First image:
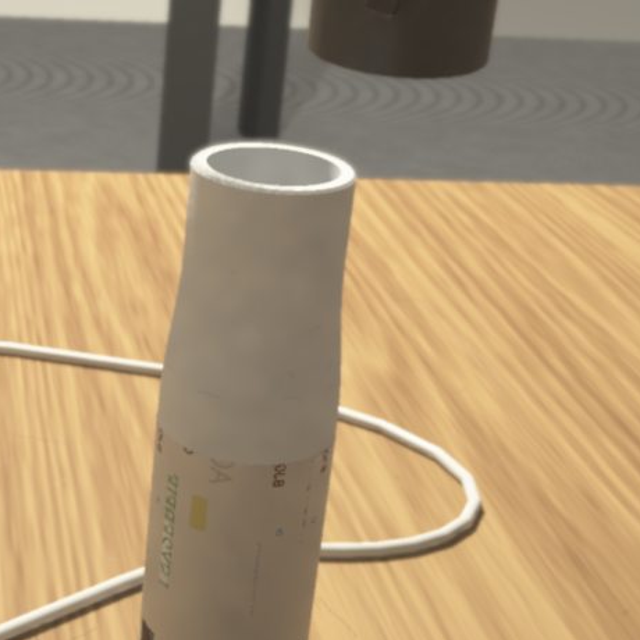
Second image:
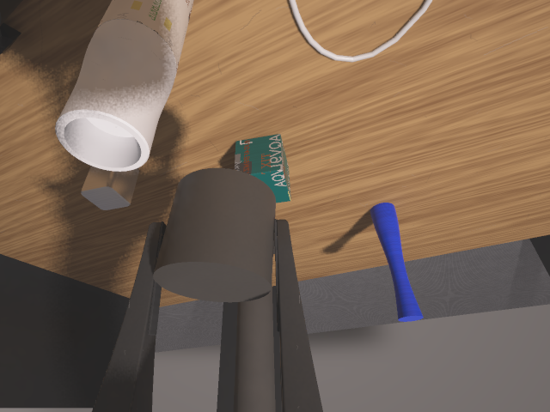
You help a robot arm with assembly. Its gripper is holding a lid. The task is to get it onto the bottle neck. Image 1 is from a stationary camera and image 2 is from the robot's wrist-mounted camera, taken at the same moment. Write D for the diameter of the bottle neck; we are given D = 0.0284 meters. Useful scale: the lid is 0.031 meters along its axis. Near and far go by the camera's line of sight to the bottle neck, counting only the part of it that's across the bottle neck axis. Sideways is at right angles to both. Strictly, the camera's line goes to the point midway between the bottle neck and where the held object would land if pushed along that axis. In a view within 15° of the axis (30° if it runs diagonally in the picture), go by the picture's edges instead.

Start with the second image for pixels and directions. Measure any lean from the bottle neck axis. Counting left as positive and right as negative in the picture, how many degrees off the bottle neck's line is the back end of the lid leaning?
4°
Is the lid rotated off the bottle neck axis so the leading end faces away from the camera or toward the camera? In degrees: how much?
toward, 2 degrees
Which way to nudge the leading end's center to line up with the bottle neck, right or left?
left
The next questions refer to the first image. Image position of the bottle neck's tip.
[273, 165]
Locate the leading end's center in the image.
[396, 52]
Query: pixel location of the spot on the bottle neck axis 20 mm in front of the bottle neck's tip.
[286, 49]
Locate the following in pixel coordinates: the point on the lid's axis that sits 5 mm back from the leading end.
[400, 26]
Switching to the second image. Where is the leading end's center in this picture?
[226, 199]
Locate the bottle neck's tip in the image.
[104, 145]
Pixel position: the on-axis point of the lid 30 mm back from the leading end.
[213, 282]
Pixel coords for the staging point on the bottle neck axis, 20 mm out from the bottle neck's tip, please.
[85, 193]
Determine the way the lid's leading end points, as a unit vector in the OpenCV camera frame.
[0.05, -0.84, 0.55]
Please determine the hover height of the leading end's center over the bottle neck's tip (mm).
13.8 mm
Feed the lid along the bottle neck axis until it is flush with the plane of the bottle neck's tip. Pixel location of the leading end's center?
[229, 168]
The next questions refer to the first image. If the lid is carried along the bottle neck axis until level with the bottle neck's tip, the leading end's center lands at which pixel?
[386, 123]
